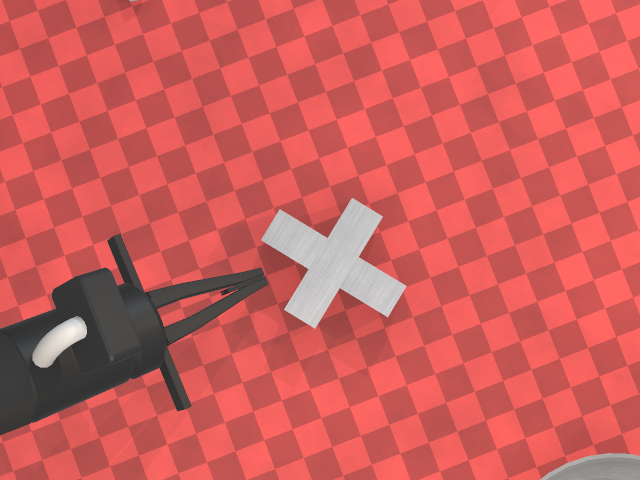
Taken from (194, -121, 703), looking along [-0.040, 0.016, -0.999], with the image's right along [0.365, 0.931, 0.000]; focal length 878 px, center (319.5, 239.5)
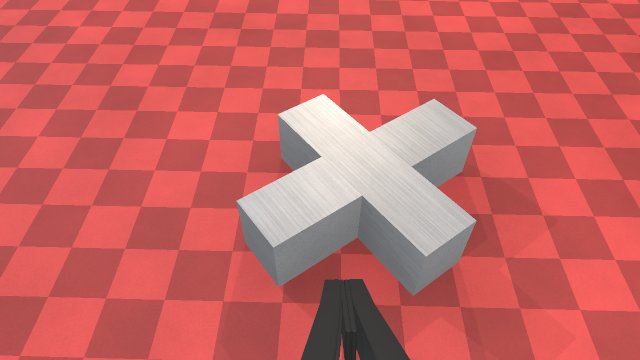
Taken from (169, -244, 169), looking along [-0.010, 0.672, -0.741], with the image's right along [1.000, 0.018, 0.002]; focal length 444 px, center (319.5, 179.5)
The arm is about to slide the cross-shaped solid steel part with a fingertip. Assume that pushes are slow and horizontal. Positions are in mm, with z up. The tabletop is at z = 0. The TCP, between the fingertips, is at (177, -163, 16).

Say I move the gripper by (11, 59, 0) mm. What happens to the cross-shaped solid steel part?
It slides along with almost no turn.
